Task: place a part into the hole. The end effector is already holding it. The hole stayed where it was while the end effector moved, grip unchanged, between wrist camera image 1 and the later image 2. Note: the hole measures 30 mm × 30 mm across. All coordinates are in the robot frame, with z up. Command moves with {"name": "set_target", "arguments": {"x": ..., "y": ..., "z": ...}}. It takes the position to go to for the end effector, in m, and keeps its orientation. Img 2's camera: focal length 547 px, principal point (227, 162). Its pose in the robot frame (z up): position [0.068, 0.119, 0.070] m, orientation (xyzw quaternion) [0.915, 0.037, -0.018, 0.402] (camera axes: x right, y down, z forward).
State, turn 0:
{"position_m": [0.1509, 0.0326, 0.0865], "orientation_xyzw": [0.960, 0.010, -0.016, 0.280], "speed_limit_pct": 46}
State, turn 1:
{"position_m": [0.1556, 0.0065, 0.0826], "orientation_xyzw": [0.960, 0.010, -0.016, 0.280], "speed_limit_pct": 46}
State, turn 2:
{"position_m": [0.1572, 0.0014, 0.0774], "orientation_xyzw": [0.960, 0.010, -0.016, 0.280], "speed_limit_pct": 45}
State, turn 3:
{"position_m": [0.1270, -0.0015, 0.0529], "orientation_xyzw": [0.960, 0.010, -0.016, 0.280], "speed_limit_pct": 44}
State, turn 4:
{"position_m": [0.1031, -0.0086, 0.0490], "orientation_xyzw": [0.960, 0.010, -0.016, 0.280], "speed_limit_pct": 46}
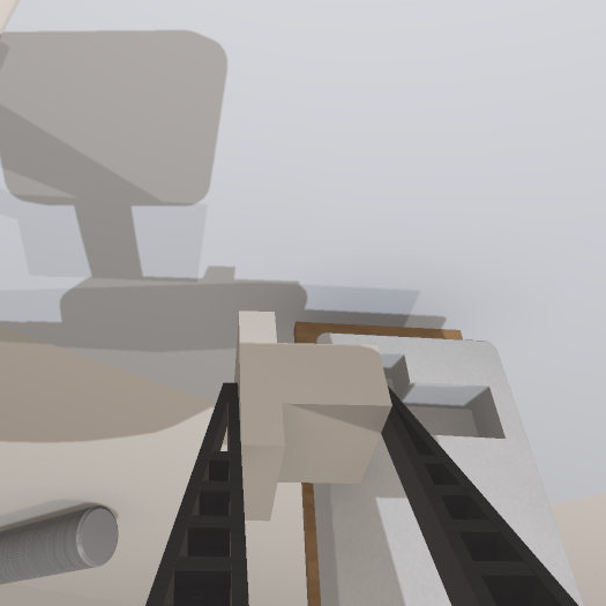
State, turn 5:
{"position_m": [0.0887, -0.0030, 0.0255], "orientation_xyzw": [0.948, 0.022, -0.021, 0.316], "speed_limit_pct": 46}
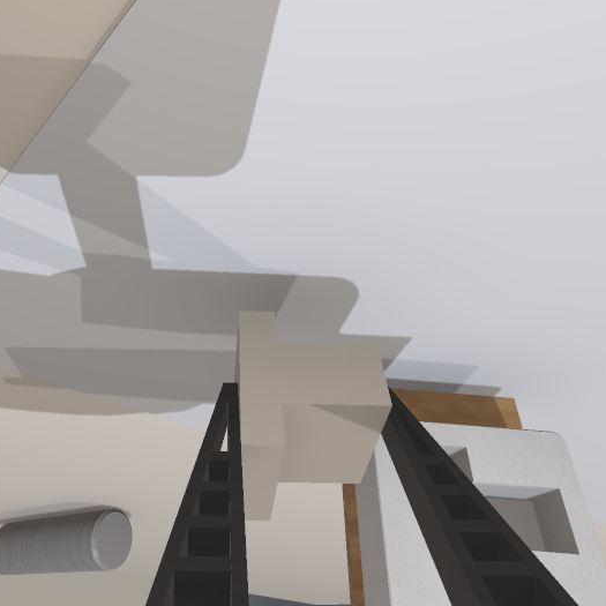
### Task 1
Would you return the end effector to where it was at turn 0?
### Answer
{"name": "set_target", "arguments": {"x": 0.1509, "y": 0.0326, "z": 0.0865}}
